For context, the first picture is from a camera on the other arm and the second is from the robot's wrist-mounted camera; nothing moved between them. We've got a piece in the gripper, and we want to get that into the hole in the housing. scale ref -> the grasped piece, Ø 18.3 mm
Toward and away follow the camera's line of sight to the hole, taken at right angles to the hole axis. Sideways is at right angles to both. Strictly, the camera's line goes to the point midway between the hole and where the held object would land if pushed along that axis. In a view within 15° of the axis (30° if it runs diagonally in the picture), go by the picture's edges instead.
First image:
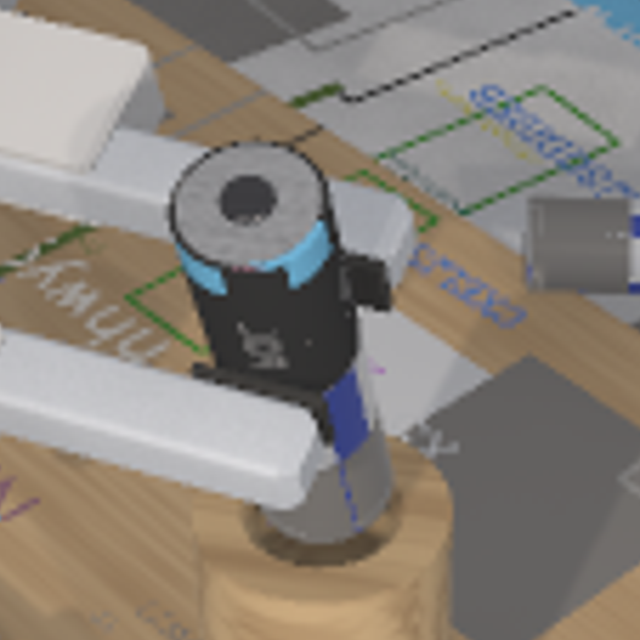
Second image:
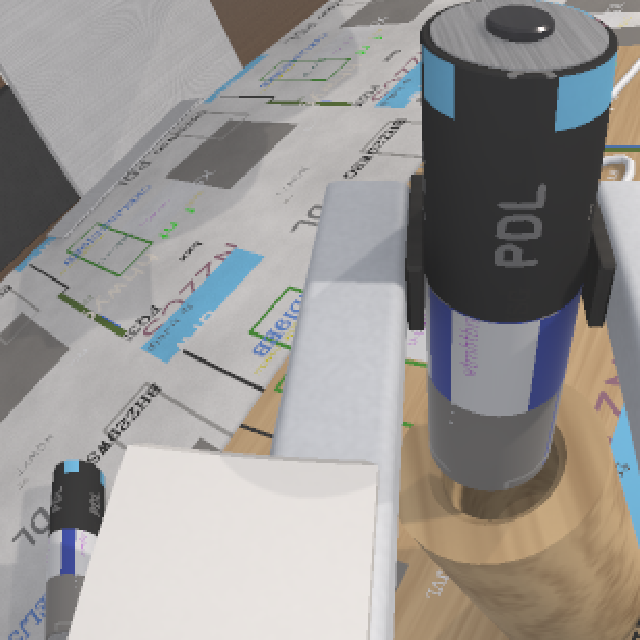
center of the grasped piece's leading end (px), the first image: (325, 484)
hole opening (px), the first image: (322, 509)
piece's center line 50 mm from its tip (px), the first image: (268, 277)
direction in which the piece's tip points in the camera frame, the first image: [0.03, 0.52, 0.86]
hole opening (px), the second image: (496, 462)
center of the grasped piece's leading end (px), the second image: (489, 440)
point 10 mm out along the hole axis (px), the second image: (478, 429)
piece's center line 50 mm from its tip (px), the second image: (511, 165)
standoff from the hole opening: 5.4 mm
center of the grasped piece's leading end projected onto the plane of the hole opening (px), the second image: (499, 457)
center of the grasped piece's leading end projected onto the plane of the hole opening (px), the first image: (326, 513)
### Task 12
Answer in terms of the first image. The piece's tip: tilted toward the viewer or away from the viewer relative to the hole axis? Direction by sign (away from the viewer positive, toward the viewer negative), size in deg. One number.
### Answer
+17.1
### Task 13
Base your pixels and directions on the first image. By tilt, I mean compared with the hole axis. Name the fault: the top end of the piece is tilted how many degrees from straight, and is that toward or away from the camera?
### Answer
17.1 degrees toward the camera
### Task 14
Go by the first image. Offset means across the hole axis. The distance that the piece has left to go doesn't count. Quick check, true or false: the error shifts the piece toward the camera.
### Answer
True
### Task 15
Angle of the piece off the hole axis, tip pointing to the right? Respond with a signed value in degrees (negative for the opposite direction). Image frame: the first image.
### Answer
+7.1
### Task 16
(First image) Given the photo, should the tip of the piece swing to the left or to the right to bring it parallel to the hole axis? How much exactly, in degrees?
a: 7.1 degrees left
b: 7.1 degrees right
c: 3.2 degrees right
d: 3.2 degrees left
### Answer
a
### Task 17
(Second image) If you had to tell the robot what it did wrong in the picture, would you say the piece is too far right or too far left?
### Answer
I'd say it's too far right.
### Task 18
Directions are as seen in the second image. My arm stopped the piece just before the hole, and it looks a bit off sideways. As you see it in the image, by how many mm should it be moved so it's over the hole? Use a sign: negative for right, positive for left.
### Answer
+0.7 mm
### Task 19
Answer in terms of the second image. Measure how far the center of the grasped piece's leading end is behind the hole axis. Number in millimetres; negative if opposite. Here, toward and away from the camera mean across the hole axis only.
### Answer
+0.5
